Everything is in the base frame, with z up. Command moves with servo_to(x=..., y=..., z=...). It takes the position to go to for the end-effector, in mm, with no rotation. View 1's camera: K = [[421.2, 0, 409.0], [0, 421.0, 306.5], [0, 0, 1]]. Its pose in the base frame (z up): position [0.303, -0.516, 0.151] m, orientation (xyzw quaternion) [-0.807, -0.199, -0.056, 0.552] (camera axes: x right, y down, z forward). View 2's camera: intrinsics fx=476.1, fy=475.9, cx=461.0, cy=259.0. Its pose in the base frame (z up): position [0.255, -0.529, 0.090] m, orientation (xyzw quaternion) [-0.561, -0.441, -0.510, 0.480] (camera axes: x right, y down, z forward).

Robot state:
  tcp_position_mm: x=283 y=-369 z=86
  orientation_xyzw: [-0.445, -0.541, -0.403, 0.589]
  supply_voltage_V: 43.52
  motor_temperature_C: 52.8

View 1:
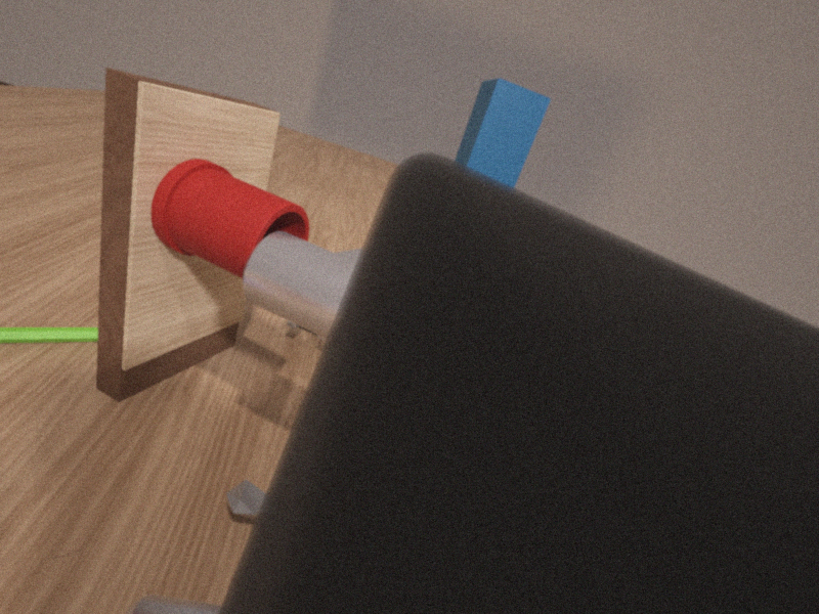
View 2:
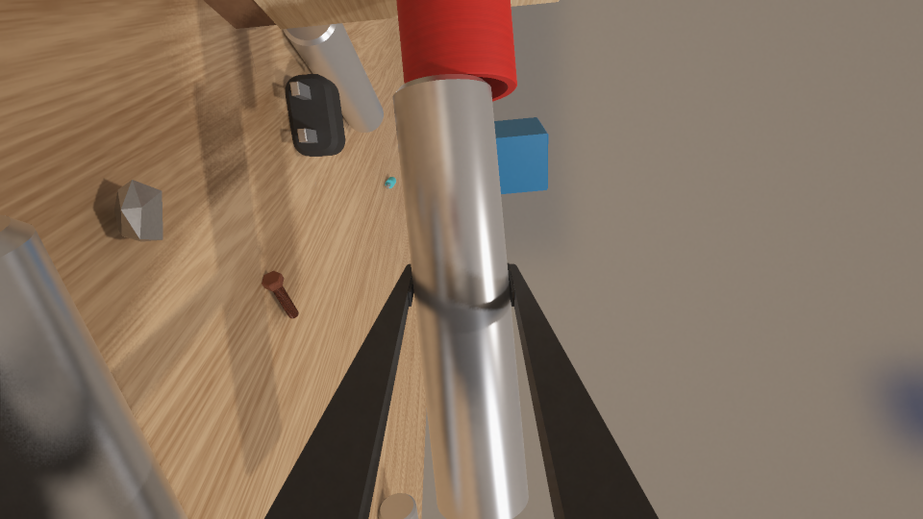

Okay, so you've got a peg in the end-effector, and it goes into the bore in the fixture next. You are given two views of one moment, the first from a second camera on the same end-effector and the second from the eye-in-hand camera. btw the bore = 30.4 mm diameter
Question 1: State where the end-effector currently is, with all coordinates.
x=283 y=-369 z=86
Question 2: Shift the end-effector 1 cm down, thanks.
servo_to(x=283, y=-369, z=76)
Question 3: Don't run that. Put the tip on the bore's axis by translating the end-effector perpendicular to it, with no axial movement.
servo_to(x=284, y=-360, z=92)
